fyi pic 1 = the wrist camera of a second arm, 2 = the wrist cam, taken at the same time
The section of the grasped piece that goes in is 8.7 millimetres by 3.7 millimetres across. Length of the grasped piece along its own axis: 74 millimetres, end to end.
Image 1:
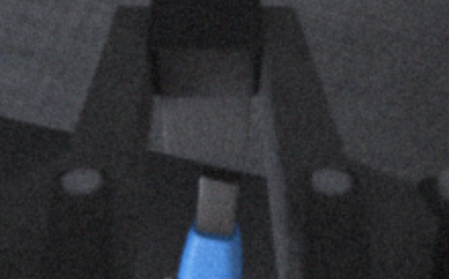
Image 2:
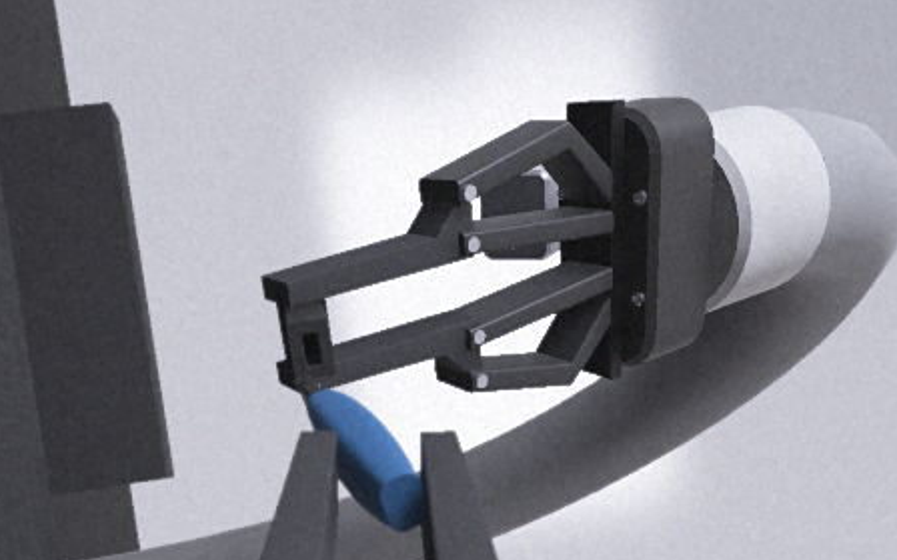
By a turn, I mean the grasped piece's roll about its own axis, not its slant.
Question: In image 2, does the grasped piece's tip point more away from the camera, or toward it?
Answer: away
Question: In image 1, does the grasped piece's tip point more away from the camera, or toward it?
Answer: toward
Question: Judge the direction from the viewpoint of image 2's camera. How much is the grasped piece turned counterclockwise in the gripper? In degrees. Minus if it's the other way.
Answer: 19.2
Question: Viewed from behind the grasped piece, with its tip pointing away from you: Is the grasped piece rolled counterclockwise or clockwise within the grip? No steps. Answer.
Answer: counterclockwise
